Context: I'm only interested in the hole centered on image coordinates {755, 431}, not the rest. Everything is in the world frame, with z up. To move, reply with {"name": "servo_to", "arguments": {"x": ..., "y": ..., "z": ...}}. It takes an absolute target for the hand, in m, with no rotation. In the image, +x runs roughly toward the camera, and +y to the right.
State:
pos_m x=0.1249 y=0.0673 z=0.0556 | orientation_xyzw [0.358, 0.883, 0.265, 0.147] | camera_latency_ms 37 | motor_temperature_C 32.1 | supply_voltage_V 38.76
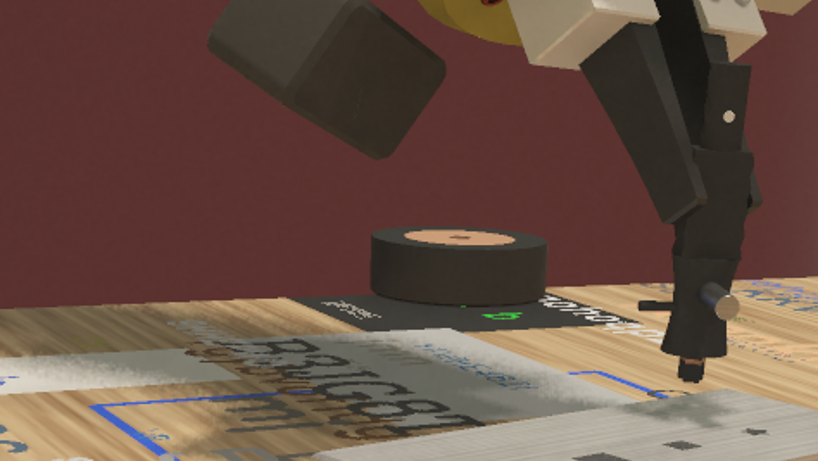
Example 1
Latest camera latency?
37 ms
